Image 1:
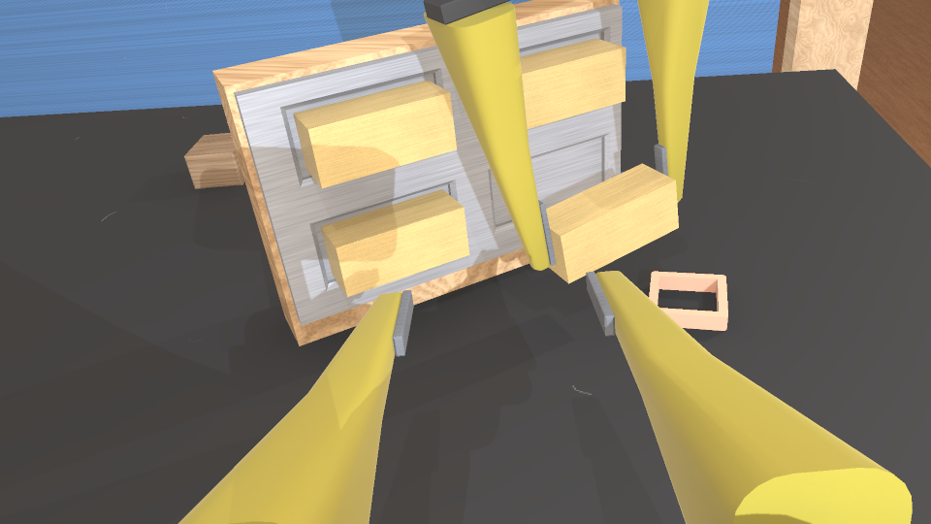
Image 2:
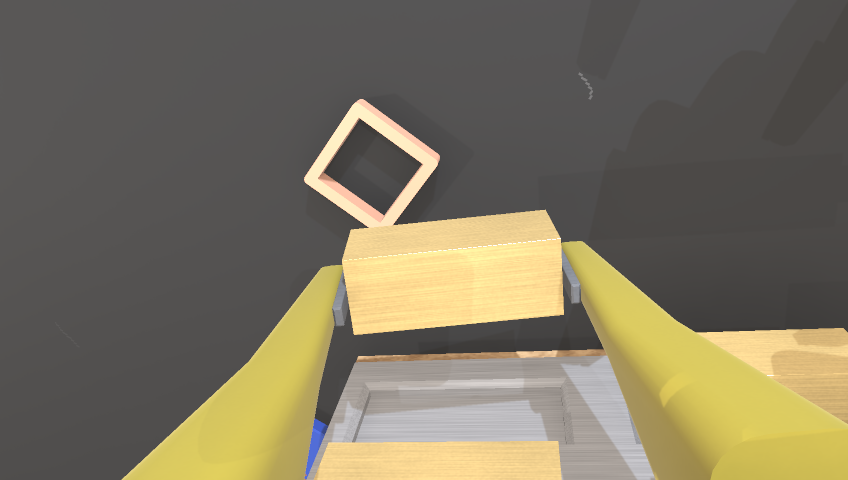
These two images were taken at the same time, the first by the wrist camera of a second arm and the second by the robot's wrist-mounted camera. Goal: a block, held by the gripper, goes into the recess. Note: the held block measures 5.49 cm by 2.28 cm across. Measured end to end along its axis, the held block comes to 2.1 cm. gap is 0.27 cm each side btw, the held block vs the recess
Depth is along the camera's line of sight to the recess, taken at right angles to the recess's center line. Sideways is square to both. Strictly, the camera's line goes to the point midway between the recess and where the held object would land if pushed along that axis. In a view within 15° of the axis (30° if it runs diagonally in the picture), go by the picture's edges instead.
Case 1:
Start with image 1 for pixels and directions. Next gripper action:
Twist the block 7° clockwise, as seen from its back end. Then slide it straight in.
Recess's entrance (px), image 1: (552, 183)
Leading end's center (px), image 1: (591, 212)
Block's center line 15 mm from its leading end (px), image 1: (613, 225)
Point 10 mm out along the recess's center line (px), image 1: (564, 190)
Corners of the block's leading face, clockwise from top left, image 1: (531, 215), (642, 163), (646, 209), (540, 261)
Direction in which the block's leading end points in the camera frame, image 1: [-0.44, -0.43, 0.79]
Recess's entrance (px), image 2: (459, 410)
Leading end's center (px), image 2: (456, 305)
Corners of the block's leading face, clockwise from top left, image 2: (361, 297), (548, 278), (563, 314), (353, 335)
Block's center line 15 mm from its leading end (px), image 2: (451, 255)
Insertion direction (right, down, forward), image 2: [0.11, 0.93, 0.35]
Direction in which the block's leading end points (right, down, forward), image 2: [0.11, 0.93, 0.35]
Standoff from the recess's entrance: 34.4 mm
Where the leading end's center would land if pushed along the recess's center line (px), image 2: (466, 410)
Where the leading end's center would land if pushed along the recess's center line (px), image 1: (548, 184)
